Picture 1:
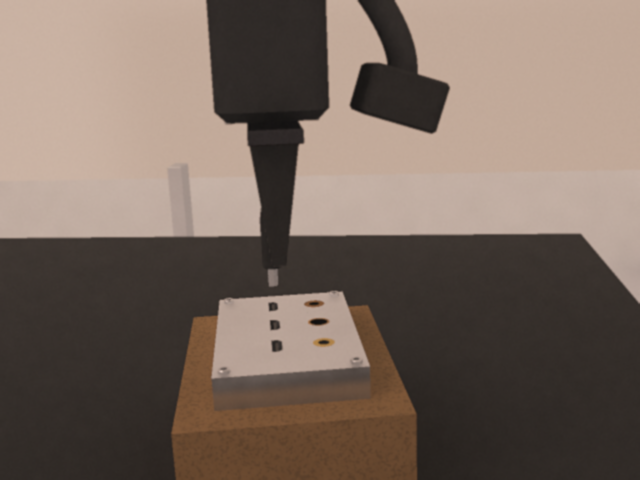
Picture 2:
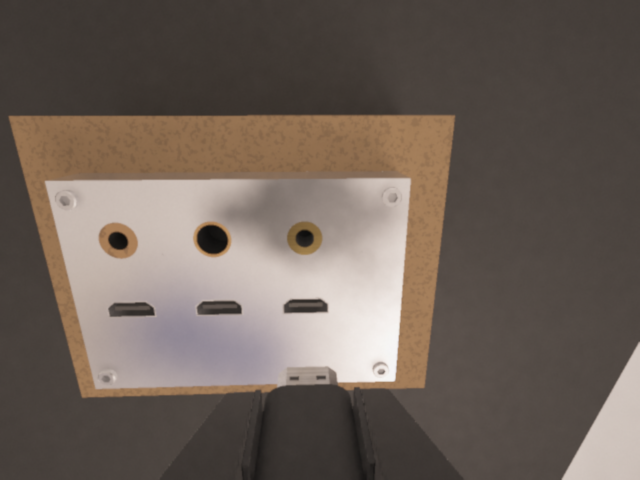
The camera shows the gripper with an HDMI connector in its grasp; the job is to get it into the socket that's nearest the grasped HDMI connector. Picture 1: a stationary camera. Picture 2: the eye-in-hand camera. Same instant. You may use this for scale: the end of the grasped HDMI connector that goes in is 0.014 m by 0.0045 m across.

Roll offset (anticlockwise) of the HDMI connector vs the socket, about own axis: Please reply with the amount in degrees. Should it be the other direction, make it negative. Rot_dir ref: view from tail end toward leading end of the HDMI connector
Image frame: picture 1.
0

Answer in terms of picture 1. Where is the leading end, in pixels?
x=273, y=281

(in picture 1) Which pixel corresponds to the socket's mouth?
x=277, y=345

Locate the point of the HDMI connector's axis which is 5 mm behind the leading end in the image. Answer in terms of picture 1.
x=272, y=272

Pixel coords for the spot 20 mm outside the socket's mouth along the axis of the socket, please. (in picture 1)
x=274, y=308

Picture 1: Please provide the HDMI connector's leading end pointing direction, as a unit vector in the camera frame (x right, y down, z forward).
[0.04, 0.96, 0.26]

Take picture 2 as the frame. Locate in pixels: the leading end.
x=307, y=373

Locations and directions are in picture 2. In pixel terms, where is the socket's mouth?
x=305, y=305

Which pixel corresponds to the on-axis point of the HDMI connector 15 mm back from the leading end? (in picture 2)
x=308, y=422

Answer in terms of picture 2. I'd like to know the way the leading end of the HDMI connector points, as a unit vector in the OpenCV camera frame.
[-0.04, -0.32, 0.95]

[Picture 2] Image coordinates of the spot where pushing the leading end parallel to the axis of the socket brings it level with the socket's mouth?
x=306, y=306

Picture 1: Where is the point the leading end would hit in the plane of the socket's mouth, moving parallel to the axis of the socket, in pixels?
x=277, y=346
